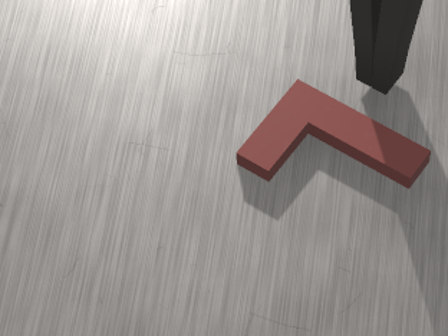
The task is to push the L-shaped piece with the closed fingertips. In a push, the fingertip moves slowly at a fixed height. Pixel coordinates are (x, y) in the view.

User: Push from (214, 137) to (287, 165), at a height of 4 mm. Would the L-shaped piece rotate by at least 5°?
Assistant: Yes
